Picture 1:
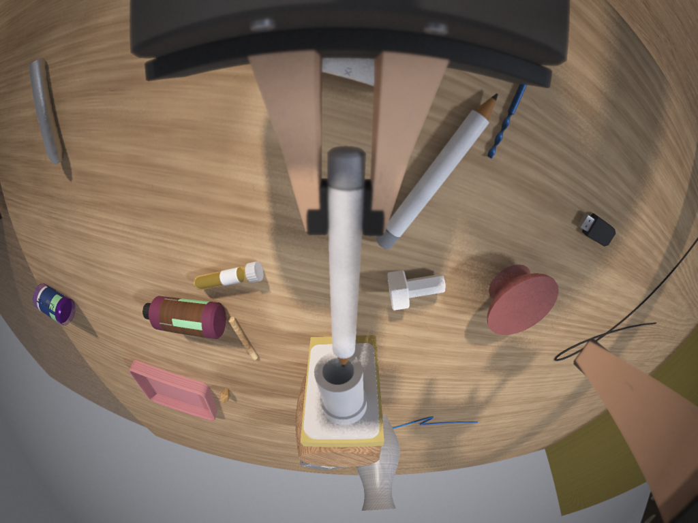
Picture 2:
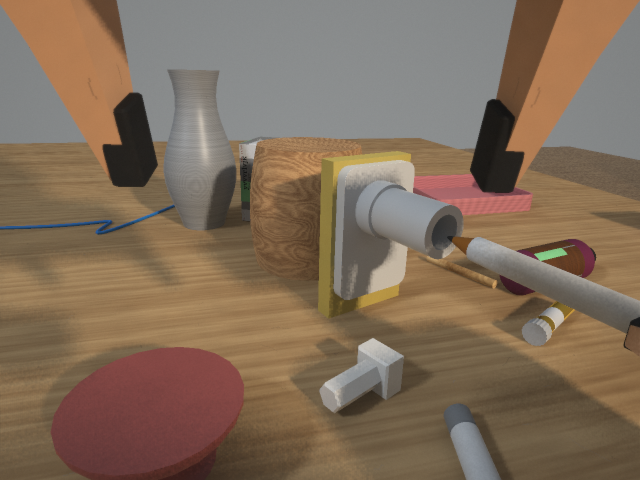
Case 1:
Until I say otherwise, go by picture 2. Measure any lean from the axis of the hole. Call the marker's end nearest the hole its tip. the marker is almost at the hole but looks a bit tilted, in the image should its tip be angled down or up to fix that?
its tip should be angled down.

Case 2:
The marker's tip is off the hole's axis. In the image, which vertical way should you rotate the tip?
Down

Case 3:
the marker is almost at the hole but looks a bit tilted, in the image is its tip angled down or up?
its tip is angled up.

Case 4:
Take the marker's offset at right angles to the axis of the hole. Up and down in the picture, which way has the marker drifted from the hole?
Down

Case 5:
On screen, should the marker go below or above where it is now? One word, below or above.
above

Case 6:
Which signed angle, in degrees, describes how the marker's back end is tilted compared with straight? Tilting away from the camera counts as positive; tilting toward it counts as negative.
-4.0°

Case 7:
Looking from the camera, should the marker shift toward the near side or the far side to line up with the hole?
Far side
